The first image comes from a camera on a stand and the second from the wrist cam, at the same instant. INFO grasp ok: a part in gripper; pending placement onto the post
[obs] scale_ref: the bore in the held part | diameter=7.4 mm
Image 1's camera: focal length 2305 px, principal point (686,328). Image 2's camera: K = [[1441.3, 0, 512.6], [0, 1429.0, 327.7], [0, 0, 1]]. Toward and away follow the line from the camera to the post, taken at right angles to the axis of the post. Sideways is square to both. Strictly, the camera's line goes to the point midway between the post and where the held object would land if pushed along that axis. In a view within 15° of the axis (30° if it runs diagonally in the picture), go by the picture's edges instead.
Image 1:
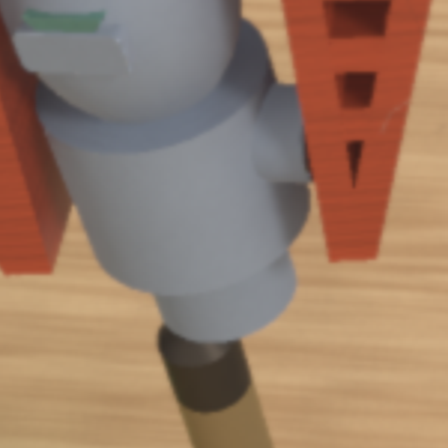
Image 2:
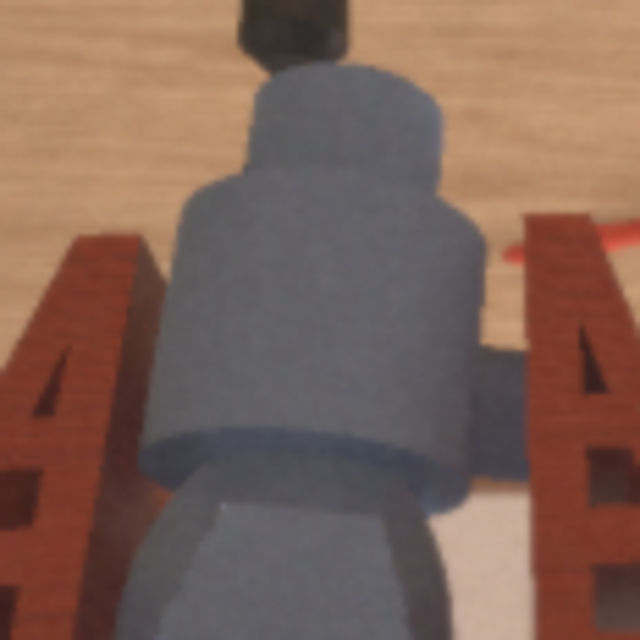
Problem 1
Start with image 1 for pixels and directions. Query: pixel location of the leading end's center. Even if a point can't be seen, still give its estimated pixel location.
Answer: (228,294)
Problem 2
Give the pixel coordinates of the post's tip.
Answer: (192,322)
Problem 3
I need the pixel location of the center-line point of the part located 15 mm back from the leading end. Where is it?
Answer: (182,161)
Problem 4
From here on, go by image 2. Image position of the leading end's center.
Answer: (350,112)
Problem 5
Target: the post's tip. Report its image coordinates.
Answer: (293,68)
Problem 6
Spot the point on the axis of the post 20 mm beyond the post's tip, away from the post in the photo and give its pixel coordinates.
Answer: (281,374)
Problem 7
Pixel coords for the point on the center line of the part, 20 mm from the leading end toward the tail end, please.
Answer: (313,416)
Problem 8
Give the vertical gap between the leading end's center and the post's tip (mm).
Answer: 3
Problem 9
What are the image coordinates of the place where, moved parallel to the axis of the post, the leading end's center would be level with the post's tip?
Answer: (351,65)
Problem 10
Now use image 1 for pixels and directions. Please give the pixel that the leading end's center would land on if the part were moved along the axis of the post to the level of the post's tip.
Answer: (236,319)
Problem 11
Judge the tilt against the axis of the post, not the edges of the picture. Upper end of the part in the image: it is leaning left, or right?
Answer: left
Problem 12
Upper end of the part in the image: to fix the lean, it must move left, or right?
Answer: right
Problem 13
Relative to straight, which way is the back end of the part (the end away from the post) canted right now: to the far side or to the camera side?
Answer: Far side
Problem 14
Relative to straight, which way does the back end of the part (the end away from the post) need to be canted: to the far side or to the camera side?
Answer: Camera side
